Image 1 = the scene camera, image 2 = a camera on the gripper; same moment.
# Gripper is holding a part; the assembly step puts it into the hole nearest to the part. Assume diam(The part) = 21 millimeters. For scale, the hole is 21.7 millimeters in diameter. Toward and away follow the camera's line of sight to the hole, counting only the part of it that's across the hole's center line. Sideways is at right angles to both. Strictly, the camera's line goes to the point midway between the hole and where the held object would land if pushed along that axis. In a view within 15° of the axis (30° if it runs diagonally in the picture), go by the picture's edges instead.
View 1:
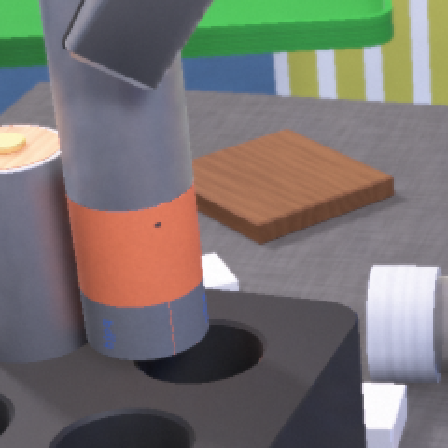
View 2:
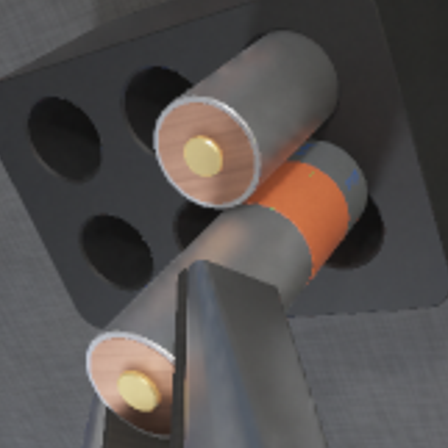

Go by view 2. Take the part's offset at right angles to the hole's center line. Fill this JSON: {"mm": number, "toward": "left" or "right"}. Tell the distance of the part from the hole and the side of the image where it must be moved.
{"mm": 7.4, "toward": "right"}
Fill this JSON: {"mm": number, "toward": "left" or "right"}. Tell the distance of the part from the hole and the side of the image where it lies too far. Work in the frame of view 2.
{"mm": 7.4, "toward": "left"}
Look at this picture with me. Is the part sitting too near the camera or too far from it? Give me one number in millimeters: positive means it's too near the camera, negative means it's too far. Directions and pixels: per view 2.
+6.8 mm
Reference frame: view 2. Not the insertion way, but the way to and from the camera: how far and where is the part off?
6.8 mm too close to the camera
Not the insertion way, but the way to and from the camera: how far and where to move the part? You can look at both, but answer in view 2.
6.8 mm farther from the camera
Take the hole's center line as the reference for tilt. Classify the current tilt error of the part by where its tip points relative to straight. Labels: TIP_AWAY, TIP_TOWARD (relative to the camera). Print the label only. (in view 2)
TIP_TOWARD
